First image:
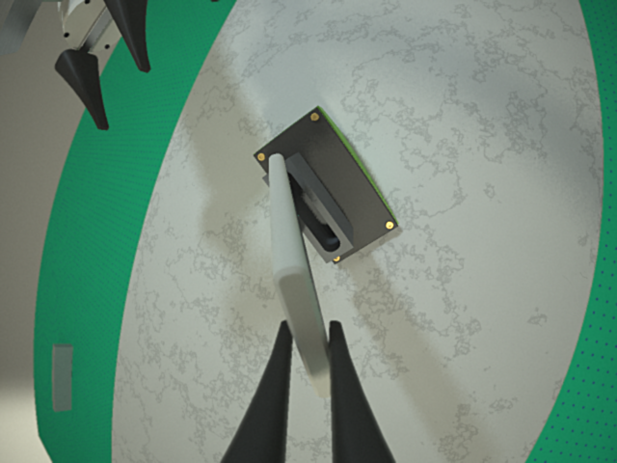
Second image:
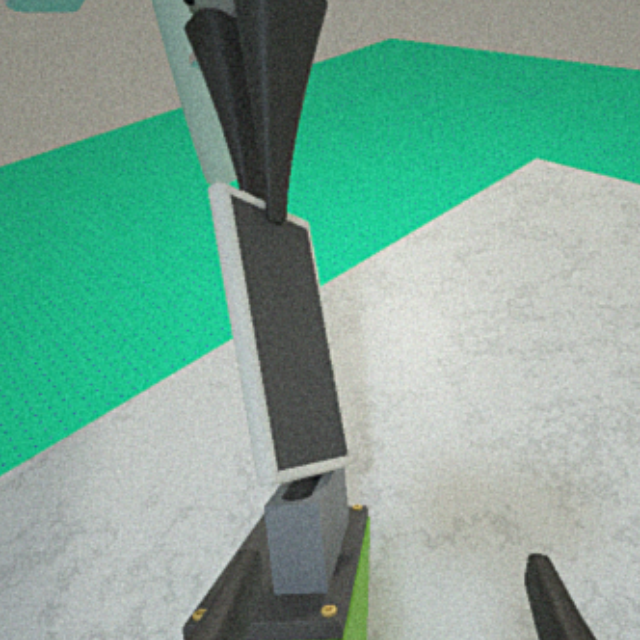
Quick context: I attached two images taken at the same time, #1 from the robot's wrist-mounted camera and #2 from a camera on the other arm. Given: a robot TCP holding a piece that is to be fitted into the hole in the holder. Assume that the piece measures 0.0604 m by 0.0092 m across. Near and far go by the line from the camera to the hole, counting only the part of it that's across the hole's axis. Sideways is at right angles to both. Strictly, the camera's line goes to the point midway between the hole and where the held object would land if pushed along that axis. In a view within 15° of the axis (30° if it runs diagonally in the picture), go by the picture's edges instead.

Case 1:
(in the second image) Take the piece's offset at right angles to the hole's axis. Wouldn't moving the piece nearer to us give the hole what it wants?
No

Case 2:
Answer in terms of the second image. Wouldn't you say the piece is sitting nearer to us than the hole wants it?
Yes

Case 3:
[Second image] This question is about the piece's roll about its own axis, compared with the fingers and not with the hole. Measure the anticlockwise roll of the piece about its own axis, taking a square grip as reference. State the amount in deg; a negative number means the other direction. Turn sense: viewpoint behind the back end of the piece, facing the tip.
12.5

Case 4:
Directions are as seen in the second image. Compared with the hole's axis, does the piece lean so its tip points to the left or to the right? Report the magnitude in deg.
4.1° right

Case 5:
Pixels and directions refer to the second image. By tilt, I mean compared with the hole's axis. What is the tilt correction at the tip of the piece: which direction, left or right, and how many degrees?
Left, 4.1°

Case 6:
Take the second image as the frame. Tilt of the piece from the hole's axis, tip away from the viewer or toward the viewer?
Toward

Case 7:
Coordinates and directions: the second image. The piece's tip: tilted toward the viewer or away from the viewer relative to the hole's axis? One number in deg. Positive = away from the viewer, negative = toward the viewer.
-15.7

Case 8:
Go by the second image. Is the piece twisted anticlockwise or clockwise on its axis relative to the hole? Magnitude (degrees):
24.1° clockwise

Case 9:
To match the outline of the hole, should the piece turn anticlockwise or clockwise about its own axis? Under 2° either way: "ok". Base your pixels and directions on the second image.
Anticlockwise

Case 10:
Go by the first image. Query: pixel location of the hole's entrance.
(308, 213)

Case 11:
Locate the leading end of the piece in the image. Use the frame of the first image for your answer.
(286, 198)

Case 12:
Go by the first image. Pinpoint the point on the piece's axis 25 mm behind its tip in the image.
(289, 214)

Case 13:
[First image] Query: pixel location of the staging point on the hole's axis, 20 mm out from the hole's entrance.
(304, 222)

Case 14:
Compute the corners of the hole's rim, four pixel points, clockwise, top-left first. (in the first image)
(271, 179), (287, 168), (343, 245), (328, 255)

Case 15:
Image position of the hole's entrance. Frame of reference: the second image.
(309, 474)

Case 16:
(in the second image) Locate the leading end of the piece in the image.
(310, 475)

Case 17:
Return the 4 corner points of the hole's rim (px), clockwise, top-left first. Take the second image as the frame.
(309, 455), (333, 454), (309, 499), (278, 501)

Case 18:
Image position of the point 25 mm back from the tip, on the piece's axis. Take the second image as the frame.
(300, 419)

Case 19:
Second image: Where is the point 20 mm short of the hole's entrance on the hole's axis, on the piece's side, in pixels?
(305, 434)

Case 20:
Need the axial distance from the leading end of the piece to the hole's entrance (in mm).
5.5

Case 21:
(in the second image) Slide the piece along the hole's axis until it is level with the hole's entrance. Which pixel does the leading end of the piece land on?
(311, 487)

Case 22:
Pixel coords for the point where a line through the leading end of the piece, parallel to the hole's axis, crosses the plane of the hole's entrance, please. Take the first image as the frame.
(288, 196)
